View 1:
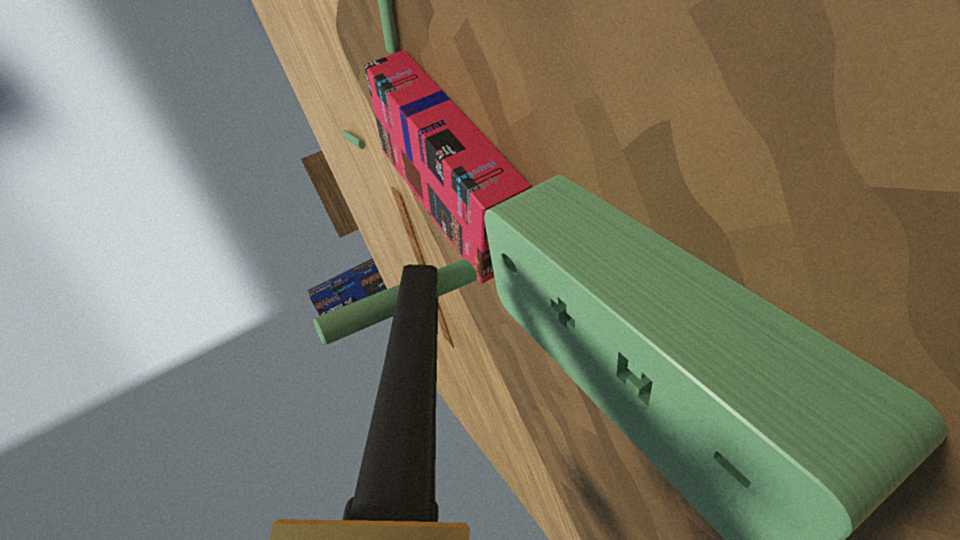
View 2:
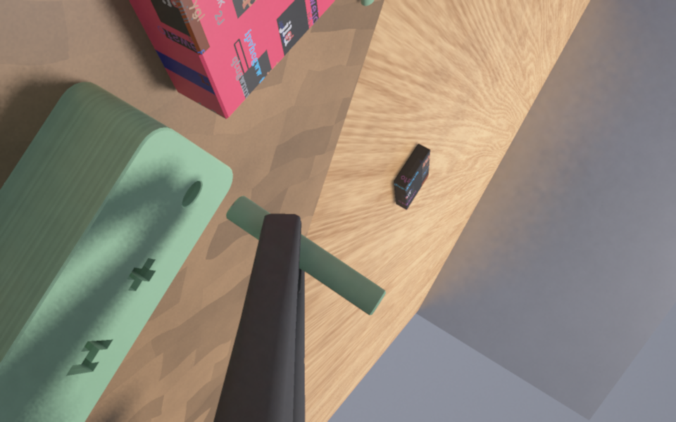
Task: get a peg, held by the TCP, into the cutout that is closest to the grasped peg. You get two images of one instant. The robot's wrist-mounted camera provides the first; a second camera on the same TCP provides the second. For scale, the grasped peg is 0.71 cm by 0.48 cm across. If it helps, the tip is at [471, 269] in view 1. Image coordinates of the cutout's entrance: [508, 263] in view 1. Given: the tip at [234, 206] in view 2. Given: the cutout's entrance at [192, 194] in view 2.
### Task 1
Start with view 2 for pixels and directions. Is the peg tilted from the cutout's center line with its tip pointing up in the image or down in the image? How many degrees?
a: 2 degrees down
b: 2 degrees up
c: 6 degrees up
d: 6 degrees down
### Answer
b
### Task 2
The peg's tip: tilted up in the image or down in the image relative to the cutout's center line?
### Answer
up
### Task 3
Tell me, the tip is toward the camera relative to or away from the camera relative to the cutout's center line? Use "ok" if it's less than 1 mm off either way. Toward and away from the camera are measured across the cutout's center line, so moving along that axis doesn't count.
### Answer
away
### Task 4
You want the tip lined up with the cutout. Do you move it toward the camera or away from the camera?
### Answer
toward
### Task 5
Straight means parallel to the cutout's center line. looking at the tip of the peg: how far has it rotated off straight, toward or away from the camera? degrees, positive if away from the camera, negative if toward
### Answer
-10°
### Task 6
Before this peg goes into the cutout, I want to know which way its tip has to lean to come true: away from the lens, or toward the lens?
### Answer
Away from the lens
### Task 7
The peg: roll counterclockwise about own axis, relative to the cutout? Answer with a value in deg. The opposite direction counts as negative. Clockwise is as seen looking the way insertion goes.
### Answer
-21
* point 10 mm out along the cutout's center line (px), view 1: [478, 280]
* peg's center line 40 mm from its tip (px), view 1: [326, 328]
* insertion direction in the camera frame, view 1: [0.85, -0.45, 0.29]
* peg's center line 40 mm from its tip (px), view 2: [371, 299]
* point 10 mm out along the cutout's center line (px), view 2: [223, 214]
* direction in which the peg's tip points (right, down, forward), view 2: [-0.83, -0.54, 0.13]
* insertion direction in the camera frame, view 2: [-0.83, -0.48, 0.29]
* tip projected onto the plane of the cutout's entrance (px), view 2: [202, 186]
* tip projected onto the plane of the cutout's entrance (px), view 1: [502, 252]
